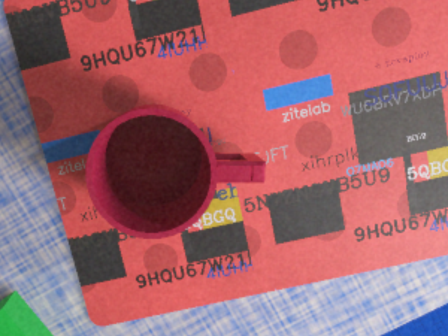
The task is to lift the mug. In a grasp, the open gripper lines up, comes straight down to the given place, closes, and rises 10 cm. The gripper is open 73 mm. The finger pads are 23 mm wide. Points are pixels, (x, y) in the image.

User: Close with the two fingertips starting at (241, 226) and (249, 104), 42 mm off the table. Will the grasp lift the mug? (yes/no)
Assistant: yes
